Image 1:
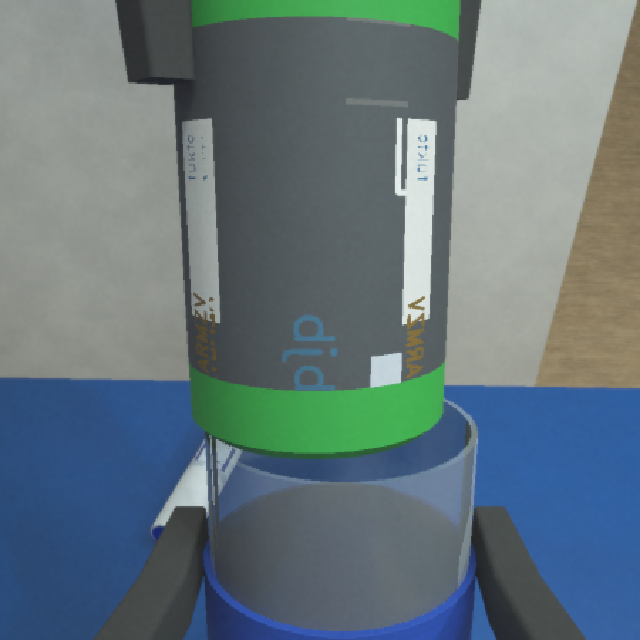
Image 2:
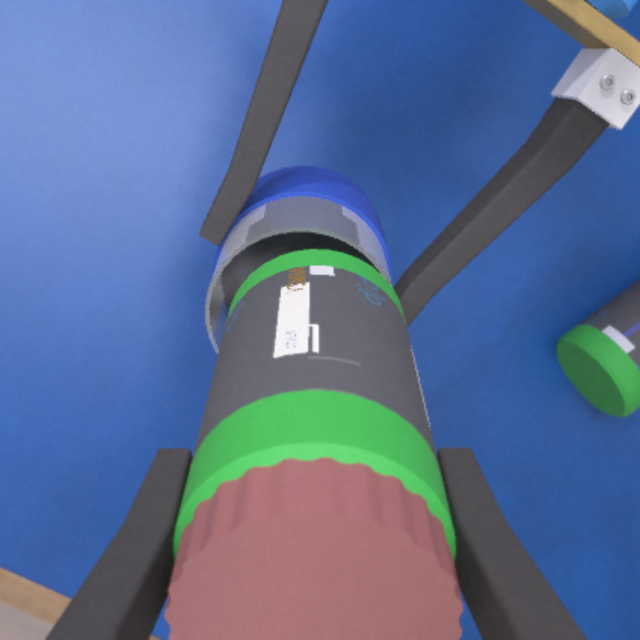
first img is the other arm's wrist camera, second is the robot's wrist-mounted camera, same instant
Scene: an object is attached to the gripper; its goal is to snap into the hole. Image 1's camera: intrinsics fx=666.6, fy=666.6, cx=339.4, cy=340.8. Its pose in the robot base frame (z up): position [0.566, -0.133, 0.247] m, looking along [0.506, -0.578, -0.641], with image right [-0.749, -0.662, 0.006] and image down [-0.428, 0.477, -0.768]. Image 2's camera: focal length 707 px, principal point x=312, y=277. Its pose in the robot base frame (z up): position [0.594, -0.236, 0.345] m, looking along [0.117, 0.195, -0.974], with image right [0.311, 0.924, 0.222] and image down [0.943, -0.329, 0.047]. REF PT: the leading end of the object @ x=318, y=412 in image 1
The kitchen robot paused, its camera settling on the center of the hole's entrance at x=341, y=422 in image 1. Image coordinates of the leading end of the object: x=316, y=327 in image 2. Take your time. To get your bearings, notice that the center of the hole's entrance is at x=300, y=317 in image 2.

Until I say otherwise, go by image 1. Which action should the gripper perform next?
Move the object 4.7 mm to the right. Then push it straight in.
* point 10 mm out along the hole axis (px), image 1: x=341, y=375
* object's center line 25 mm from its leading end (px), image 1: x=317, y=290
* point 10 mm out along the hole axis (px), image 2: x=300, y=334
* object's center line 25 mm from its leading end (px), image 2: x=315, y=375
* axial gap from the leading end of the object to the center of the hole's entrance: 2.4 mm
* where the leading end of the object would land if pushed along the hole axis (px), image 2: x=316, y=323
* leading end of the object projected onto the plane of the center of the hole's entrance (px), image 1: x=318, y=423
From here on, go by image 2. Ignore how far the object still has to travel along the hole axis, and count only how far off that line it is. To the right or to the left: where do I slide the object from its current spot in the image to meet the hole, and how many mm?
To the left, 4.4 mm
